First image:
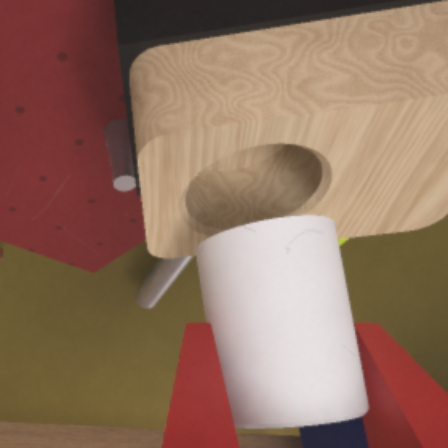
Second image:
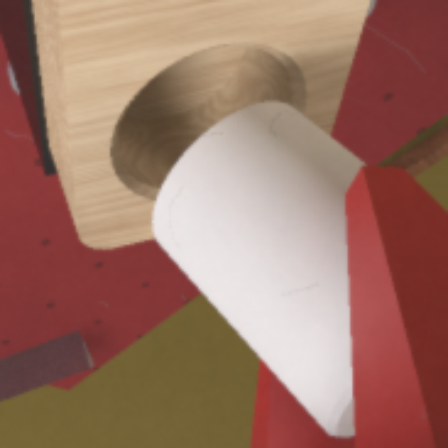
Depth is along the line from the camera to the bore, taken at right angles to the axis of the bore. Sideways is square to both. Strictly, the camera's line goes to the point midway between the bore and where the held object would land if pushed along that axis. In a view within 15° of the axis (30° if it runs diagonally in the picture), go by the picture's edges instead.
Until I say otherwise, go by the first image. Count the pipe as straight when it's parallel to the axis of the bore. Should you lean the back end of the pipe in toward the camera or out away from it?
toward

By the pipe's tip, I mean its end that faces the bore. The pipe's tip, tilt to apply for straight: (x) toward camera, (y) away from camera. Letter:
y

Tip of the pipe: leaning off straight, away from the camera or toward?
Toward

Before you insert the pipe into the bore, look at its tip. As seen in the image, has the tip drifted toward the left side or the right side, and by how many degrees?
The right side, 2.4 degrees

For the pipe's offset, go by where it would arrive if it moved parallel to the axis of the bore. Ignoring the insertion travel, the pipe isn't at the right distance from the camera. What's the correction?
Move it farther from the camera.

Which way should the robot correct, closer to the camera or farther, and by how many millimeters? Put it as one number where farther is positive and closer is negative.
+1.2 mm
